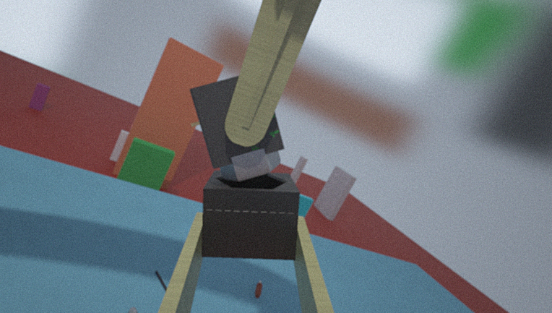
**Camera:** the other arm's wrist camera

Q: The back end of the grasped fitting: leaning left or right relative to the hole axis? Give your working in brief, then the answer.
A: Leading end at [252, 171]
30 mm back along its center line: [236, 114]
If it were straight, that would be at [255, 111]
The difference has a component of 18.7 px left
At about 2.02 px/mm, that's 18.7 / 2.02 = 9.3 mm
Its back end leans asin(9.3 / 30) = 18° that way, so its leading end points right
Answer: left
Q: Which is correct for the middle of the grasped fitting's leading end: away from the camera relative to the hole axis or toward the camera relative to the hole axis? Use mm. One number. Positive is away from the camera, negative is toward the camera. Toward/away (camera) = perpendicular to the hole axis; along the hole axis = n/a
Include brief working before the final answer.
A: Leading end at [252, 171], hole at [251, 179]
Gap along the axis ≈ 5.2 mm
Pushed straight in, it lands at [252, 181]
Its miss has a component of 1.4 px toward the camera
Scale that way ≈ 0.48 px/mm
Offset = 1.4 / 0.48 = 2.9 mm
Answer: -2.9
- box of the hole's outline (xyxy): [219, 172, 284, 188]
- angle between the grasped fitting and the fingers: 36 degrees
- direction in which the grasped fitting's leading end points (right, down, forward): [0.26, 0.96, 0.14]
